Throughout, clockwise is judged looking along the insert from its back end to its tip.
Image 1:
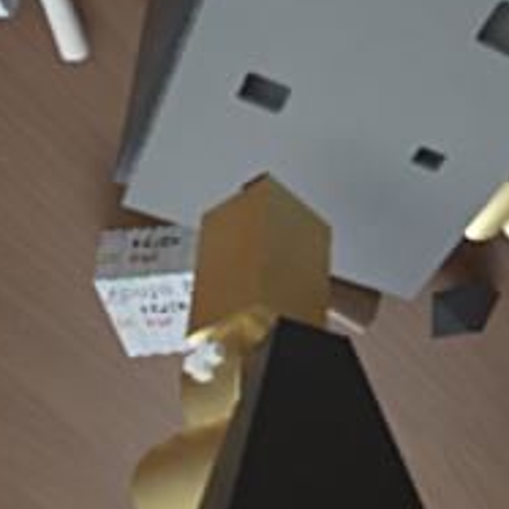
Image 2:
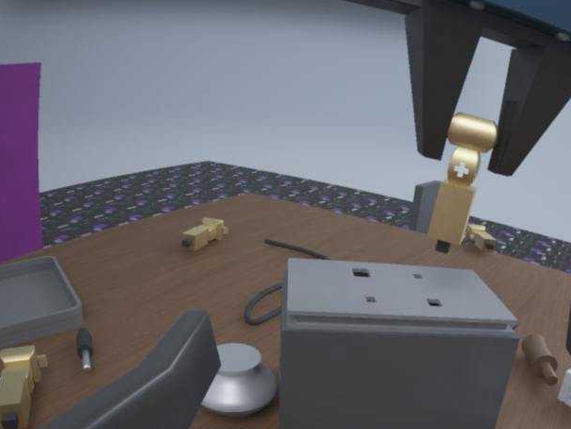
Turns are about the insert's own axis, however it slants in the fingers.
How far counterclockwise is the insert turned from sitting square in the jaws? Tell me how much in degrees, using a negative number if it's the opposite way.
-25
